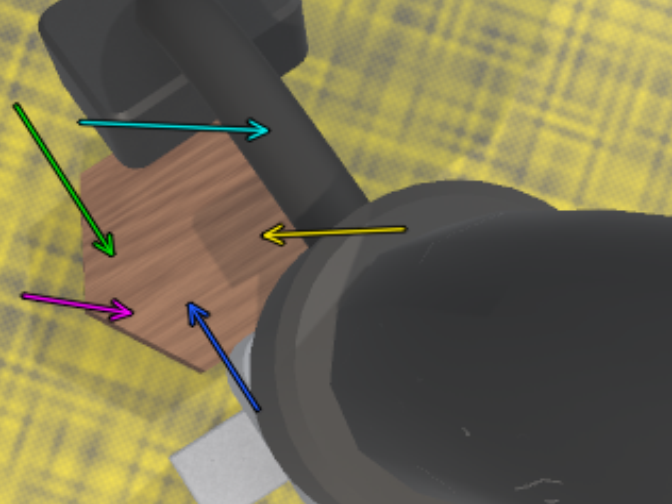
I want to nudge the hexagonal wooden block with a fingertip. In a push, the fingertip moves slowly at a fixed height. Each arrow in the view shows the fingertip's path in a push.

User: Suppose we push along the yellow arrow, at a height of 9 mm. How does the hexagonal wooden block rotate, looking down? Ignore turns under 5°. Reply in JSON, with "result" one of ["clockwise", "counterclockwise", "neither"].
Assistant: {"result": "neither"}
